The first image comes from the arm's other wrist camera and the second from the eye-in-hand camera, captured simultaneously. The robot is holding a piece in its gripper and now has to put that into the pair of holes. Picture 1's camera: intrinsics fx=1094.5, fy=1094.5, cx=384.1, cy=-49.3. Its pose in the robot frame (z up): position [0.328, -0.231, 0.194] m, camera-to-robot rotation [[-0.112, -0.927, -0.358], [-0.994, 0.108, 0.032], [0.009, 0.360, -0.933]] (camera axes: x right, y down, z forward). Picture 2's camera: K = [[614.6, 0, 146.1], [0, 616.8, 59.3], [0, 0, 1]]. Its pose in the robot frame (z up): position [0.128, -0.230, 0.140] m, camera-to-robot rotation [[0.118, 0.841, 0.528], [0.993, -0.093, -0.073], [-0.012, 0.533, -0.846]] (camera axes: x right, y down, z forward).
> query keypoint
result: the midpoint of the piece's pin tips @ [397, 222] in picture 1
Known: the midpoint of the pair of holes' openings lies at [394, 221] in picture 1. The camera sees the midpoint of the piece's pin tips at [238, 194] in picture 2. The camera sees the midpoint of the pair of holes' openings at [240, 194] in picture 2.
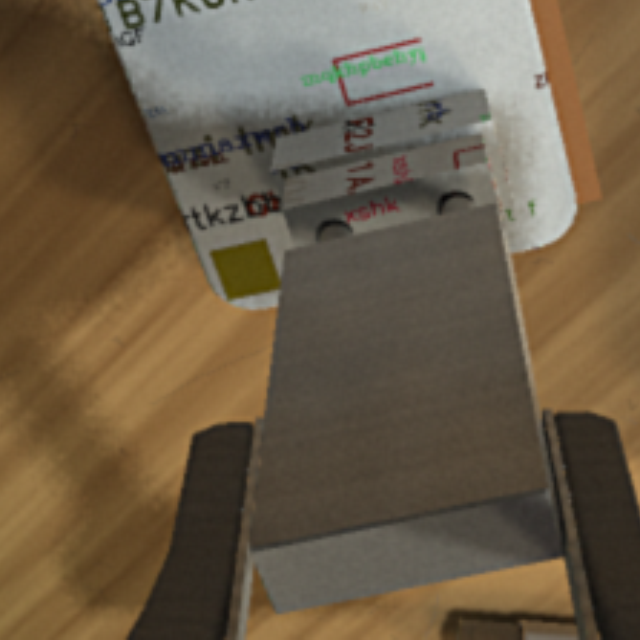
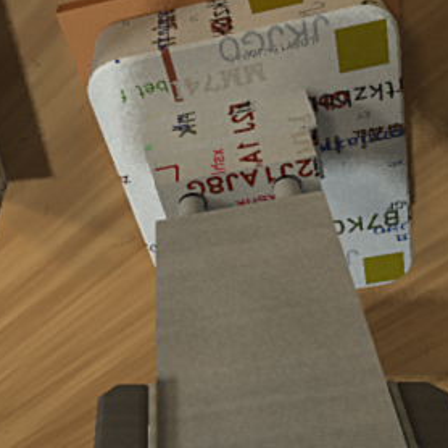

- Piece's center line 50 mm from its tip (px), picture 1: [405, 470]
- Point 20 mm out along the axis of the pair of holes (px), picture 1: [397, 302]
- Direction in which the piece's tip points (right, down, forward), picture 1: [-0.01, -0.36, 0.93]
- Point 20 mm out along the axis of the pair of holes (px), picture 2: [252, 271]
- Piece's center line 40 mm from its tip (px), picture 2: [266, 375]
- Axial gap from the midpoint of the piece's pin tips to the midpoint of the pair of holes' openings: 0.2 mm
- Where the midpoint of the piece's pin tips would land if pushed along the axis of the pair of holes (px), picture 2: [237, 193]
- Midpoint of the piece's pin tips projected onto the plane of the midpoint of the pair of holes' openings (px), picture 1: [397, 221]

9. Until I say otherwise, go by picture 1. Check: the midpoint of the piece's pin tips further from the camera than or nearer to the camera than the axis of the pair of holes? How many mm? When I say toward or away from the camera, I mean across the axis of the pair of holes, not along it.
Further, 0.1 mm

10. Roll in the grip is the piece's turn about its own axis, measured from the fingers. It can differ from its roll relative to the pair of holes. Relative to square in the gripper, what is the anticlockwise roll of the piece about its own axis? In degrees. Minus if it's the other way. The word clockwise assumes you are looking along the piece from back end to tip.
13

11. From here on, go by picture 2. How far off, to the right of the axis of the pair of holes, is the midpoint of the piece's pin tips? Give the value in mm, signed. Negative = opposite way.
-0.4
